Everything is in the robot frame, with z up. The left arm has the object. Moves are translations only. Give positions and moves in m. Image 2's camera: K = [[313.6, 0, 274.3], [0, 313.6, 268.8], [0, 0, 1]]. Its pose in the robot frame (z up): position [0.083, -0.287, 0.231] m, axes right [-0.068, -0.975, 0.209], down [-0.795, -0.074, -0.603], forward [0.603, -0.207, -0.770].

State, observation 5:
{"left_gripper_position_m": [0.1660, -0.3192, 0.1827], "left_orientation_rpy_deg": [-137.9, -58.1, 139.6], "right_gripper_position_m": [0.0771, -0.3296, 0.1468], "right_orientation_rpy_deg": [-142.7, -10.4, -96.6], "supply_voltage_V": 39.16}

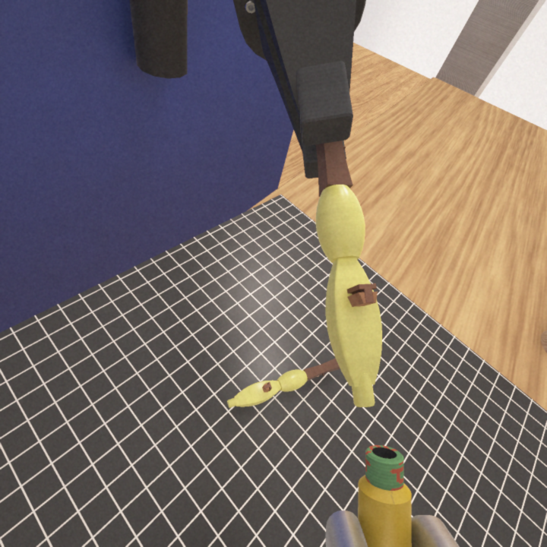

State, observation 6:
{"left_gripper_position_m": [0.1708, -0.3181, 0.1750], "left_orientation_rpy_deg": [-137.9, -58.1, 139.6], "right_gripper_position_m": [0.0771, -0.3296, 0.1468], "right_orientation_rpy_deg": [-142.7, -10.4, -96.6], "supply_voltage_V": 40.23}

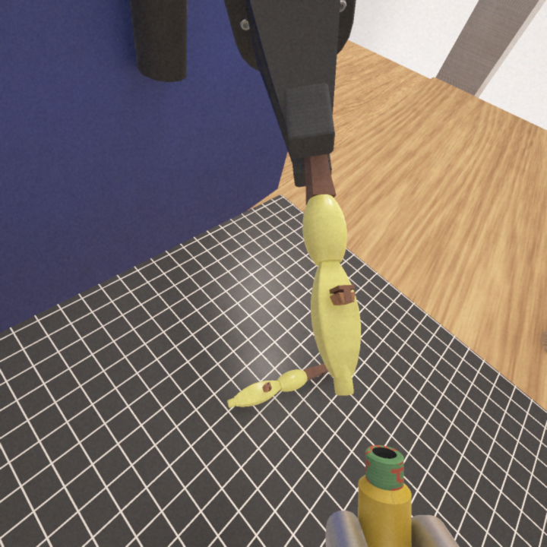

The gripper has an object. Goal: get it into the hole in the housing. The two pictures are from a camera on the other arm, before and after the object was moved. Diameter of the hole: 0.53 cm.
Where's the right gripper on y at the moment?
-0.3296

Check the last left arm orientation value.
[-137.9, -58.1, 139.6]

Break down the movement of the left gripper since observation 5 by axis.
[0.0048, 0.0011, -0.0077]
